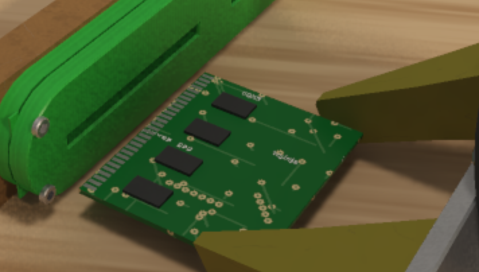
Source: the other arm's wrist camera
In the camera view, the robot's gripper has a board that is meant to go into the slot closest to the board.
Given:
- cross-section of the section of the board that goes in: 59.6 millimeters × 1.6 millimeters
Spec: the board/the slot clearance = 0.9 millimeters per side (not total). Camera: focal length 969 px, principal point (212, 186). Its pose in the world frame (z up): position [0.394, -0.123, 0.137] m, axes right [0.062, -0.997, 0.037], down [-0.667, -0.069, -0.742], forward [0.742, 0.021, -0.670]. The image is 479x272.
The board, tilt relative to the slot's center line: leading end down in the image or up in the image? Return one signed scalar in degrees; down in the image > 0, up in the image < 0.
0
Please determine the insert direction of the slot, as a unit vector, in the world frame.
[0.46, 0.89, 0.00]
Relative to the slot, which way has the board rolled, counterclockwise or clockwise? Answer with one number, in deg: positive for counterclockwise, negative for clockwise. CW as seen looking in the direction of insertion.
0
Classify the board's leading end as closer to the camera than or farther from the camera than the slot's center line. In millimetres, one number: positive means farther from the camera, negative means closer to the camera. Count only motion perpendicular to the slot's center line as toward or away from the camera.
0
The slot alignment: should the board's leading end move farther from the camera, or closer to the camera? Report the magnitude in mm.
0 mm
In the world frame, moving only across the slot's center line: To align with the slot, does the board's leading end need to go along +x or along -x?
+x
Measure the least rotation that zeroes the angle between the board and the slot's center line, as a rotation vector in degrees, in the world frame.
[0, 0, 0]
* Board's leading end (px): (146, 128)
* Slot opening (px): (138, 81)
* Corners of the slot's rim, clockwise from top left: (68, 136), (198, 24), (198, 34), (69, 146)
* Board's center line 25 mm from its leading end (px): (226, 161)
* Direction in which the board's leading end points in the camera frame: [-0.85, -0.37, 0.36]
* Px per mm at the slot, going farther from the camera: 1.7
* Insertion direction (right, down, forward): [-0.85, -0.37, 0.36]
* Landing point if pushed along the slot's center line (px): (123, 118)
